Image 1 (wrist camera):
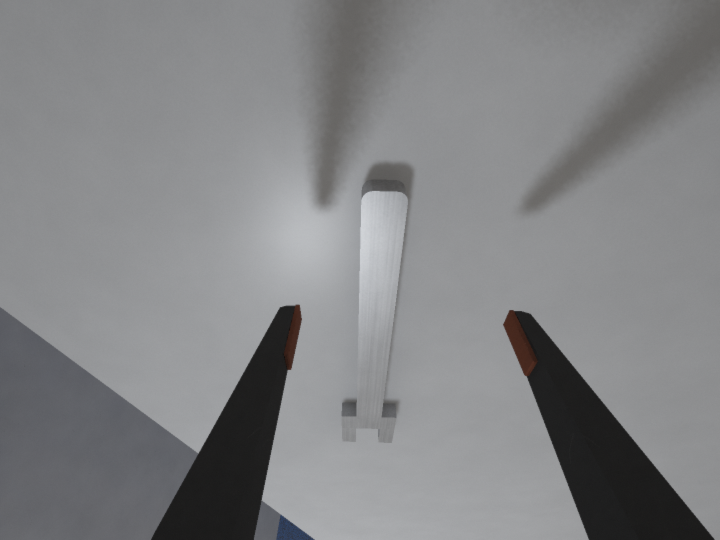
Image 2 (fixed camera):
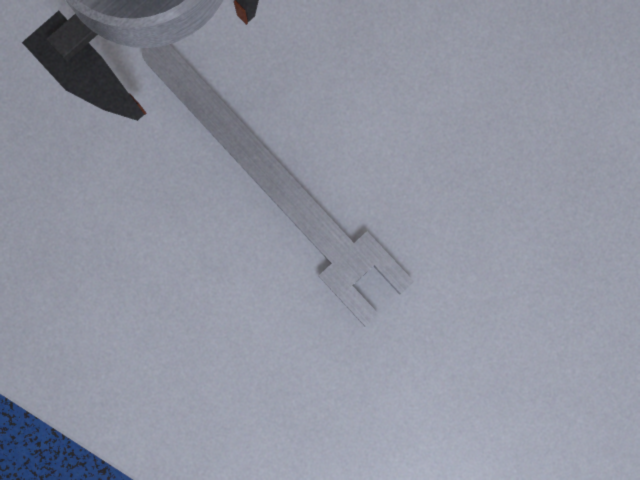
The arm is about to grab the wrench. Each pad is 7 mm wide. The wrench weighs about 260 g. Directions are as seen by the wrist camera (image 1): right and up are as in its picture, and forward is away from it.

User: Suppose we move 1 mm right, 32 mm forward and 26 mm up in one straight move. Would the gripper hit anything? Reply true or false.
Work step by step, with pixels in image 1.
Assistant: Path of the gripper's tip: (403, 314) to (395, 245)
Height above the table: 35 mm to -5 mm
After 36 mm, a finger hits the table at (482, 247).
Answer: true

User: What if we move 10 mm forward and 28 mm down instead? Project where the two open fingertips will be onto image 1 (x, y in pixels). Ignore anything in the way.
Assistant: (305, 385) and (494, 390)

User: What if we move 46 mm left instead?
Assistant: (164, 311) and (369, 317)

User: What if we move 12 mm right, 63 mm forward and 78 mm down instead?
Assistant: (344, 442) and (474, 446)

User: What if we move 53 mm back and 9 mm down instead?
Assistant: (246, 403) and (643, 413)
